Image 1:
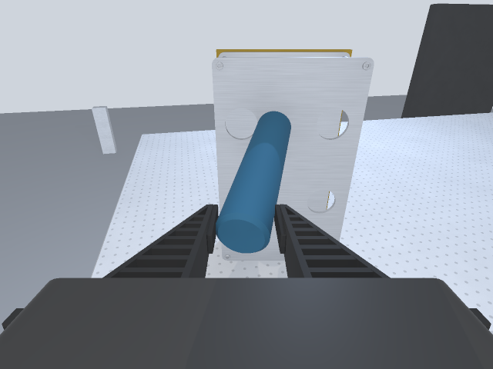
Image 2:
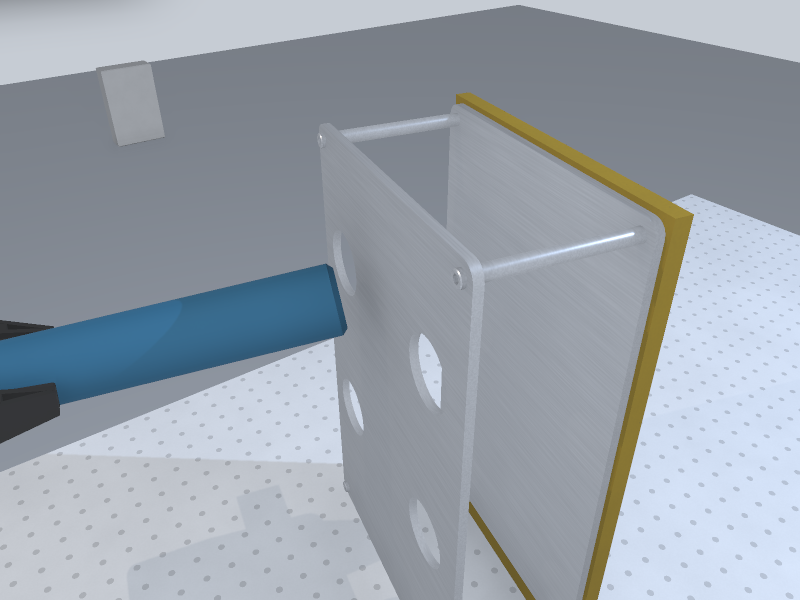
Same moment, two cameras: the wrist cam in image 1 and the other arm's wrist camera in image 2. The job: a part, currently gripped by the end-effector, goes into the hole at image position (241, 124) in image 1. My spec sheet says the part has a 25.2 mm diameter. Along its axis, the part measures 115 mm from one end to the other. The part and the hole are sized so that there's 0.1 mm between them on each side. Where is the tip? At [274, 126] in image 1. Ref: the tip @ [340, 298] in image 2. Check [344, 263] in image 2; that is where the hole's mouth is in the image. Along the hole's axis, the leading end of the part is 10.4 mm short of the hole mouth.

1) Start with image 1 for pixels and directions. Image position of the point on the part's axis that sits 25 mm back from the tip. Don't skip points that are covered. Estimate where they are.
[269, 141]
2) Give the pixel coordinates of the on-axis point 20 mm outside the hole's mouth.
[241, 132]
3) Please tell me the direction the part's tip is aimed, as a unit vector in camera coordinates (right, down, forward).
[0.20, -0.59, 0.78]
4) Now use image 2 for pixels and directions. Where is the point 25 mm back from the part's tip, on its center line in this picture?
[268, 315]
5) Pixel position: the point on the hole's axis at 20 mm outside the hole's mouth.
[292, 274]
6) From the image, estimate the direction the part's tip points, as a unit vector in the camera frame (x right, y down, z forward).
[0.97, -0.24, 0.08]
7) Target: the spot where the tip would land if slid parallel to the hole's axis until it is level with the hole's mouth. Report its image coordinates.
[368, 291]
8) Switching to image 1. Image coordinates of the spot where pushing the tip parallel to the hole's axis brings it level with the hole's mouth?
[273, 122]
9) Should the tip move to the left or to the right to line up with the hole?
Left
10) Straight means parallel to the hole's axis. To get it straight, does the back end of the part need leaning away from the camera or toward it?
Toward the camera
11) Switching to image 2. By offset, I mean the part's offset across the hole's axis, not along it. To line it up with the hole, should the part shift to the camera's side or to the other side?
the other side
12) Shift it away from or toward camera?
Away
